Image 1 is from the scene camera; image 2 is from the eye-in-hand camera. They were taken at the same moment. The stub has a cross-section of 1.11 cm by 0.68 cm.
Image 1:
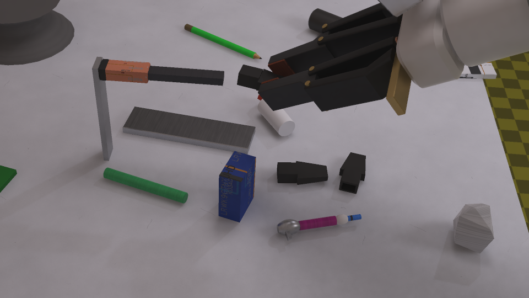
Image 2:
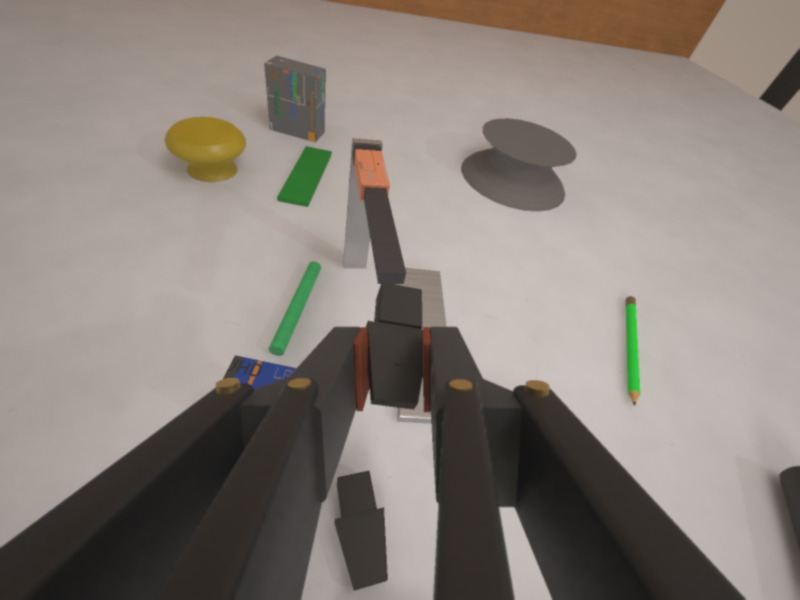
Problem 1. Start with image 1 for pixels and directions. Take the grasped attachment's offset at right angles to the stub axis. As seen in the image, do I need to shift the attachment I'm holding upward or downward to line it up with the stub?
downward
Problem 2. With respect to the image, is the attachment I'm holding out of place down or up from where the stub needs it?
up
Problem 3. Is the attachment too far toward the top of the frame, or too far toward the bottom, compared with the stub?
Too far toward the top
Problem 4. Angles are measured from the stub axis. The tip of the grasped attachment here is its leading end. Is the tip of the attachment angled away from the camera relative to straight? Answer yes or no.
yes
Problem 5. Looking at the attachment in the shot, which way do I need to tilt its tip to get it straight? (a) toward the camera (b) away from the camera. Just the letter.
a
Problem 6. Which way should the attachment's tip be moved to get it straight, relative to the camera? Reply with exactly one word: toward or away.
toward
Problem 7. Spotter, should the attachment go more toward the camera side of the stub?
No
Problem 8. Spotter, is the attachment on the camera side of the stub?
Yes
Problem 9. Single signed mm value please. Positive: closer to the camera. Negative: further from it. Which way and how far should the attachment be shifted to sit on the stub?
-3
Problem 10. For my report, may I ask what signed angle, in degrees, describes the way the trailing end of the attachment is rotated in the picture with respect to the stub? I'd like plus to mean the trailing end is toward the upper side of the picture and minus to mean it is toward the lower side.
-9.6°
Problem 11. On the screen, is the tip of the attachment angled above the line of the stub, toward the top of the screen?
Yes
